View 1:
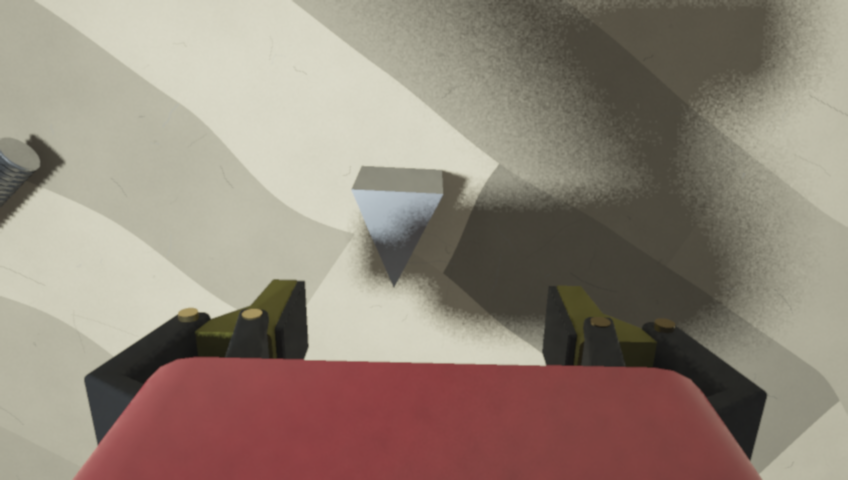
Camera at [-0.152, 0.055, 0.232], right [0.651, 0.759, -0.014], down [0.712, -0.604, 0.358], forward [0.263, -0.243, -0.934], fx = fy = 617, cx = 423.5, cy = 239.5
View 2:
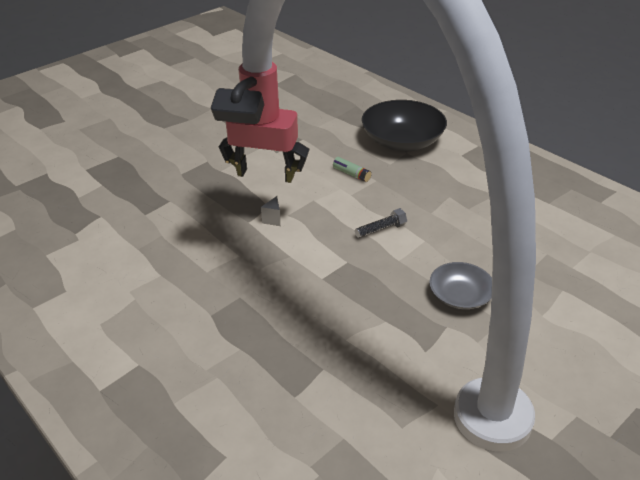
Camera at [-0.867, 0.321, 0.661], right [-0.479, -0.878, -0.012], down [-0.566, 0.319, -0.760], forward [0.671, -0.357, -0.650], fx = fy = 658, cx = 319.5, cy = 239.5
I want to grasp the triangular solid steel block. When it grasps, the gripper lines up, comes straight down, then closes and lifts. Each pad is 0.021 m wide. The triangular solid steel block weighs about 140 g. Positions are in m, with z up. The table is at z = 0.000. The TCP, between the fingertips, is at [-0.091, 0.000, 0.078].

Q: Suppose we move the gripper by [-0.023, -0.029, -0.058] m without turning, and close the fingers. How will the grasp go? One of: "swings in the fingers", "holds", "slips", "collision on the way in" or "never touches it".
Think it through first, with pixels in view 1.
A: Open fingertips: [239, 243] and [419, 247]
Their height above the table: 0.020 m
Way in: a finger hits the triangular solid steel block at [420, 234].
Answer: collision on the way in

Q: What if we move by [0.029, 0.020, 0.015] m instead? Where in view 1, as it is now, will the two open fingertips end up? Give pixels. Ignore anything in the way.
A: [427, 371] and [681, 377]

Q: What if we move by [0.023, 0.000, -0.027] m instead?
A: [370, 322] and [571, 326]
